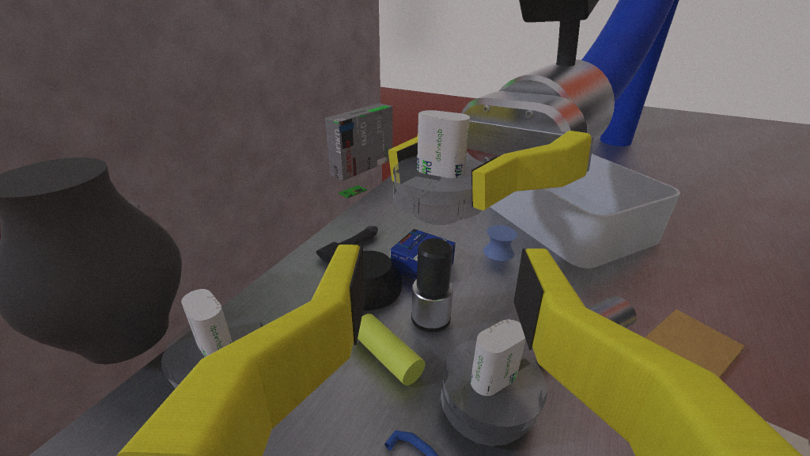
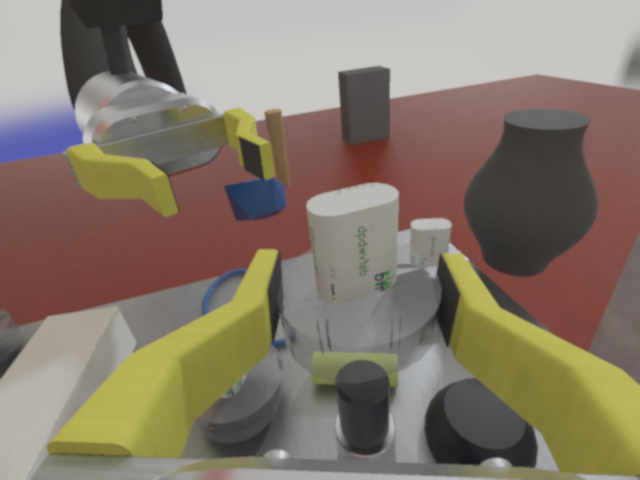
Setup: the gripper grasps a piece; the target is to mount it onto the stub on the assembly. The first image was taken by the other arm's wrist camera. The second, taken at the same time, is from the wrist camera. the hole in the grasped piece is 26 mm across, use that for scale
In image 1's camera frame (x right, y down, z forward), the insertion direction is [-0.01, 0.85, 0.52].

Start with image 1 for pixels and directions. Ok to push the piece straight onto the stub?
Yes. It's lined up and straight, so guide it straight on.
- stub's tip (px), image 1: (435, 246)
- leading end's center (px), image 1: (438, 212)
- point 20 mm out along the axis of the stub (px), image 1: (437, 220)
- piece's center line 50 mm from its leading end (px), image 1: (442, 136)
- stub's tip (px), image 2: (362, 379)
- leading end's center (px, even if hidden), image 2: (359, 338)
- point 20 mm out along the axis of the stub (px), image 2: (360, 348)
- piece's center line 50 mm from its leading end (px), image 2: (354, 232)
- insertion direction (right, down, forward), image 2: [0.09, 0.85, 0.53]
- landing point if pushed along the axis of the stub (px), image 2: (362, 379)
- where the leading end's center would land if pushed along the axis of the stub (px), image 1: (435, 246)
